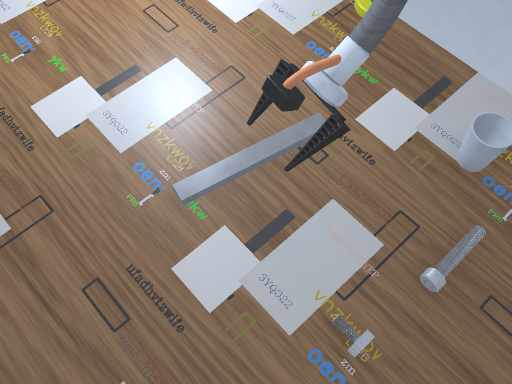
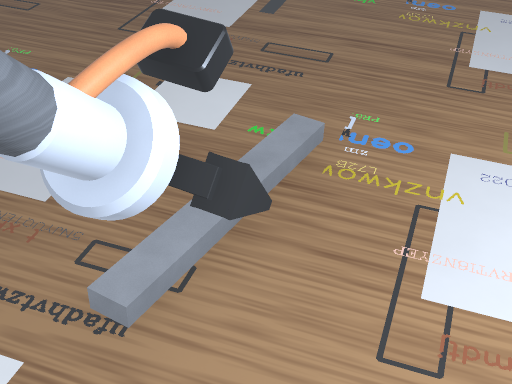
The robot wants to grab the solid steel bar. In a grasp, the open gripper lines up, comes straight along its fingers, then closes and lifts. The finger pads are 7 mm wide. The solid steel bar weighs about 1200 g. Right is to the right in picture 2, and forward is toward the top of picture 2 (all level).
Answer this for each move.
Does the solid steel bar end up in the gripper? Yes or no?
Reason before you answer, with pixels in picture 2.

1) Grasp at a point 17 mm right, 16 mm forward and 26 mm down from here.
Open fingertips: (175, 180) and (285, 218)
Their height above the table: 8 mm
Way in: clear.
The fingers overlap it by 20 mm from their tips.
Width at the pads: 32 mm
Once gripped, the pads press on it head-on.
Weight: about 1200 g
Center of mass: (227, 199)
The pads can hold that.
Answer: Yes
